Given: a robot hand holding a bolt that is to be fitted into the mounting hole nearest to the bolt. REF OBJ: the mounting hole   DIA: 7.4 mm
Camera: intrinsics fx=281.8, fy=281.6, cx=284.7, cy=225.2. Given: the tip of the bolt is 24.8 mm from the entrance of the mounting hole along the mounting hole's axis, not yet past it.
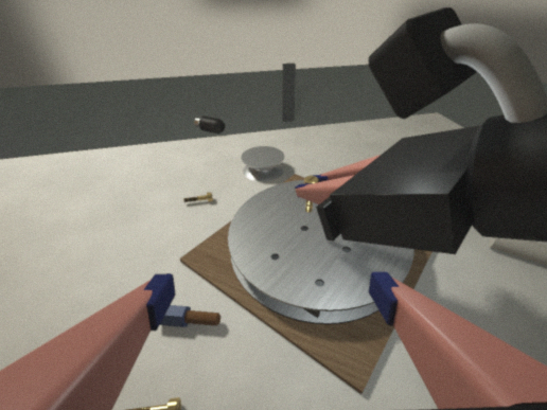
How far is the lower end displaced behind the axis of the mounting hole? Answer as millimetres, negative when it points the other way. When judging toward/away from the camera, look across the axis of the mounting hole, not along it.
-4

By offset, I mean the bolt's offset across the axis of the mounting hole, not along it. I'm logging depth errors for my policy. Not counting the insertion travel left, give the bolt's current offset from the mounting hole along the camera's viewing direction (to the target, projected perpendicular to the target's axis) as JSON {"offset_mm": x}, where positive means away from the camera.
{"offset_mm": -4}

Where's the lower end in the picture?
(308, 210)

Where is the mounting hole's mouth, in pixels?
(304, 228)

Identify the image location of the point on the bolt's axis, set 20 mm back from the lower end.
(310, 191)

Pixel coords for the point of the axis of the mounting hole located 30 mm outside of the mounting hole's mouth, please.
(306, 203)

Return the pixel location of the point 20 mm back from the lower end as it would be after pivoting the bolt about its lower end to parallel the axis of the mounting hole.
(310, 191)

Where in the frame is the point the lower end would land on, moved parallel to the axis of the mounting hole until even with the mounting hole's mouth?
(307, 231)
